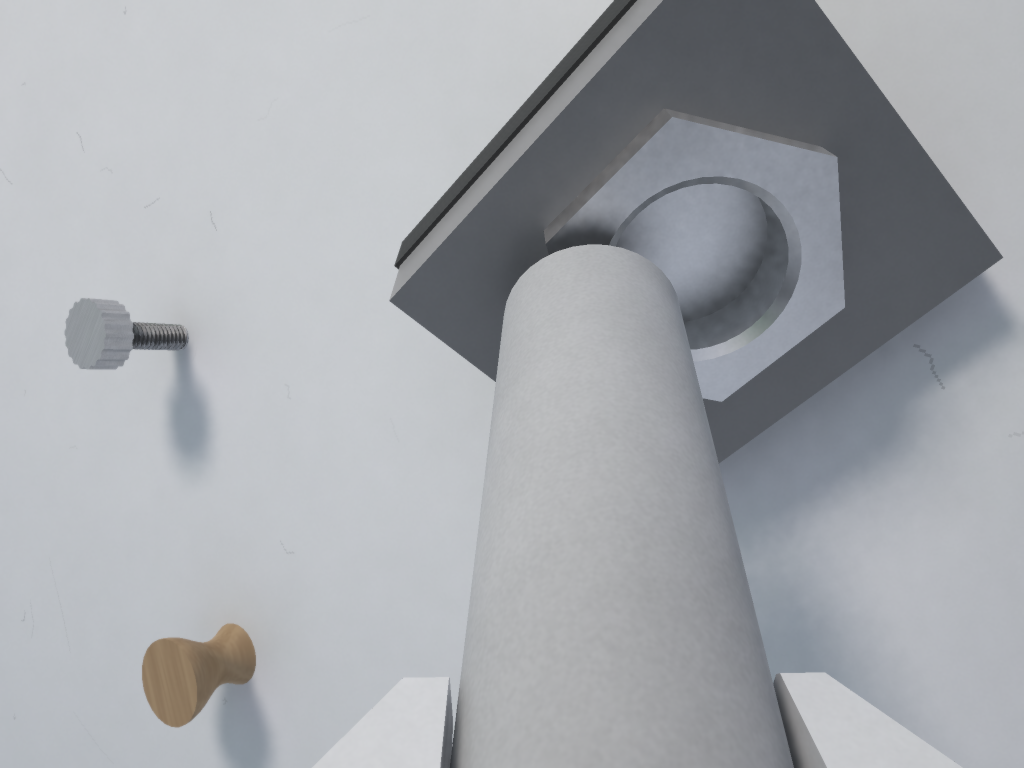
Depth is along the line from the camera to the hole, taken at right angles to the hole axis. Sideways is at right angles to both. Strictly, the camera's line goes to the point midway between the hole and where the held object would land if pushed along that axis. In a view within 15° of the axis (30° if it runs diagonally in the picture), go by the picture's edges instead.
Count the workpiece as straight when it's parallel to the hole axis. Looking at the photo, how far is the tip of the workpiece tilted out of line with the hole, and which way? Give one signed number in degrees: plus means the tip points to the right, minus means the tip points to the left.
6°
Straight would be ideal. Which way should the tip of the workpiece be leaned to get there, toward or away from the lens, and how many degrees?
Away from the lens, 4°
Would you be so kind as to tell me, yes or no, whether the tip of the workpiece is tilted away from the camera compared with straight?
No
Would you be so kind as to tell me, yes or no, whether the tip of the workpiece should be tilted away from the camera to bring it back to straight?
Yes
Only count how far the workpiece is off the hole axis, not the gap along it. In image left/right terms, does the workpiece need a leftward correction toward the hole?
No
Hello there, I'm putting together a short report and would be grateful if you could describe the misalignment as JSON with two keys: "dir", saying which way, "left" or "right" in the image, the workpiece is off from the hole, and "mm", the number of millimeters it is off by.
{"dir": "left", "mm": 24.5}
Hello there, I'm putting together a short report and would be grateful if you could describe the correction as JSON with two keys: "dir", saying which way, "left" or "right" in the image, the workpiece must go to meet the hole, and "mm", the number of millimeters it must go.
{"dir": "right", "mm": 24.5}
